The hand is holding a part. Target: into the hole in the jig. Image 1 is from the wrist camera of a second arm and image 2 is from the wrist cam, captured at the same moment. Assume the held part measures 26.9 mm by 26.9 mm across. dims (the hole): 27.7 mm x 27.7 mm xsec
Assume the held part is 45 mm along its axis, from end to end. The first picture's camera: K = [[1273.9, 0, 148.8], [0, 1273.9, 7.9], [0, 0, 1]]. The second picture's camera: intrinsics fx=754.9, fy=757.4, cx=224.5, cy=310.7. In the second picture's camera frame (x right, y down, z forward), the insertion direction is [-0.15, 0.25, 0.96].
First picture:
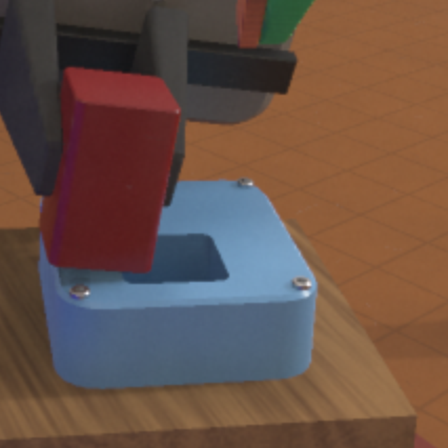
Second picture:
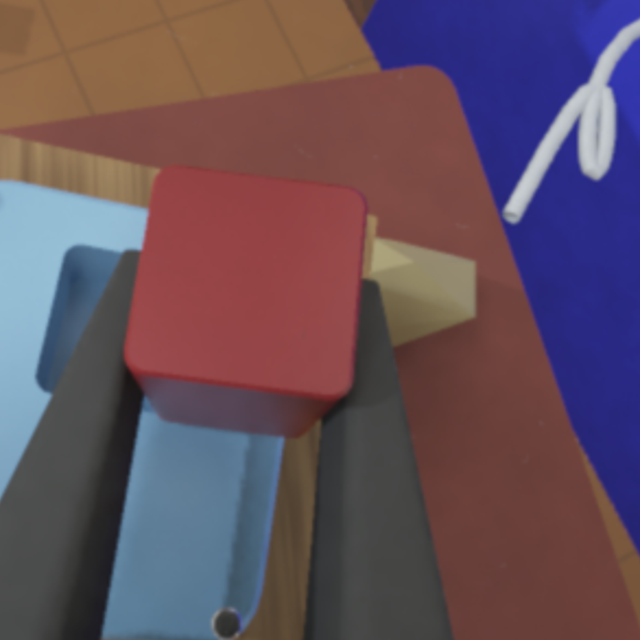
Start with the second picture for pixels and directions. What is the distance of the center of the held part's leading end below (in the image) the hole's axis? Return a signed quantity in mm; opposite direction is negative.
+5

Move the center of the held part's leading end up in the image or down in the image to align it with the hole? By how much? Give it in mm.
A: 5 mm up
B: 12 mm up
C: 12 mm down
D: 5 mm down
A

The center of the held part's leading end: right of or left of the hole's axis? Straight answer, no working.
Right

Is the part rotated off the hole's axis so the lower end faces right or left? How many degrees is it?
8° right

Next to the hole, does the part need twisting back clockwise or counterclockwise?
clockwise
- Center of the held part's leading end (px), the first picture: (93, 247)
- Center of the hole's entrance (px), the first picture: (169, 257)
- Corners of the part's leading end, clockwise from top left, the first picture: (39, 222), (132, 230), (150, 274), (50, 266)
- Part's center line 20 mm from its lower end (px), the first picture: (105, 177)
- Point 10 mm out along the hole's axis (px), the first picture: (171, 223)
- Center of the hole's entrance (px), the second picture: (127, 328)
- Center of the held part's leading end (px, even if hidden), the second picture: (239, 354)
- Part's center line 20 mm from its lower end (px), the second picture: (243, 326)
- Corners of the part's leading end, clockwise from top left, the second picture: (177, 275), (319, 294), (304, 437), (155, 417)
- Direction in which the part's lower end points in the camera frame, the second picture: [-0.01, 0.27, 0.96]
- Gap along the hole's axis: 3 mm
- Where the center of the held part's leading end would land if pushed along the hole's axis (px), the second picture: (236, 357)
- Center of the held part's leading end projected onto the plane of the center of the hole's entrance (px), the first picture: (92, 258)
